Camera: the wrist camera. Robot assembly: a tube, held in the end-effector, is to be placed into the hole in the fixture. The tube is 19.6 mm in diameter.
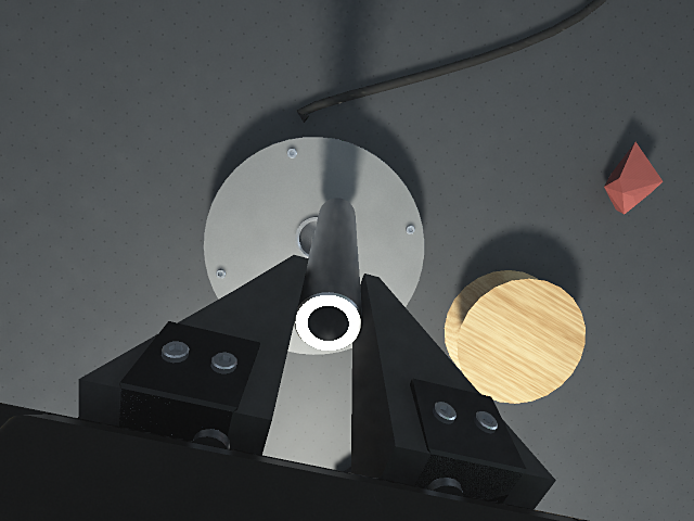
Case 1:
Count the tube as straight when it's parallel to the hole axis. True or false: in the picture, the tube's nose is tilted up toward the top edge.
True

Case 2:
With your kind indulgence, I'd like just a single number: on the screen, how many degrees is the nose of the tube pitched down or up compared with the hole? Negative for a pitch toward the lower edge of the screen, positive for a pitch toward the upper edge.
+13°

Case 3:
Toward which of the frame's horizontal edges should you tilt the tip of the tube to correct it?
Toward the bottom edge

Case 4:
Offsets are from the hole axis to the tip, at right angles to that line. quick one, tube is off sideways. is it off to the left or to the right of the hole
to the right

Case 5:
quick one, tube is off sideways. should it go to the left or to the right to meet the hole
to the left

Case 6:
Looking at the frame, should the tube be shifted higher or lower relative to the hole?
Lower

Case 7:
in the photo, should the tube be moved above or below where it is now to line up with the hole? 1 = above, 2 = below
2

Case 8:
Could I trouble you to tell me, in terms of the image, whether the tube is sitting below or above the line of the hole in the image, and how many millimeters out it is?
Above, 14 mm

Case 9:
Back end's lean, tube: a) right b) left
b

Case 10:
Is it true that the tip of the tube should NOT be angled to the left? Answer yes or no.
no

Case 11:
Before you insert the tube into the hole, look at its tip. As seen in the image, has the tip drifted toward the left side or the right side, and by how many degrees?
The right side, 3 degrees
